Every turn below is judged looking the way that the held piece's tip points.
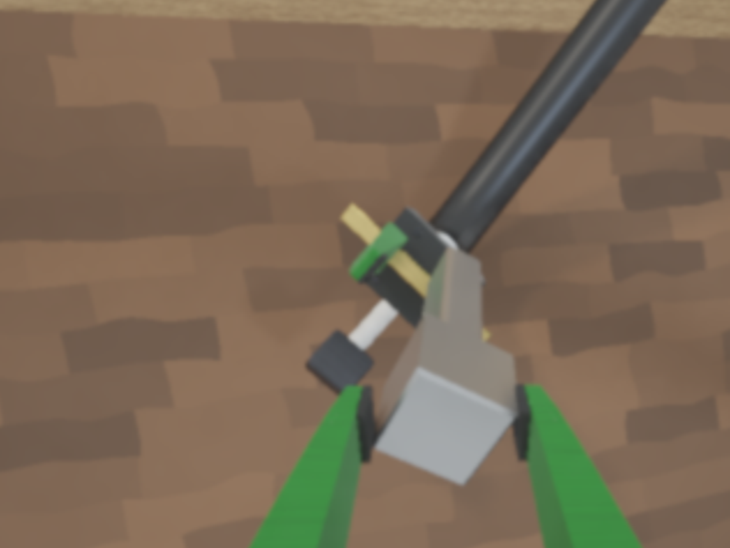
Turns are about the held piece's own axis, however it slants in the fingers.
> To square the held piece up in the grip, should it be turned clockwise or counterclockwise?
Counterclockwise
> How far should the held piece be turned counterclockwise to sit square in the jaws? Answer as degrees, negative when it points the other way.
28
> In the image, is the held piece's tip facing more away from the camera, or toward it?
Away
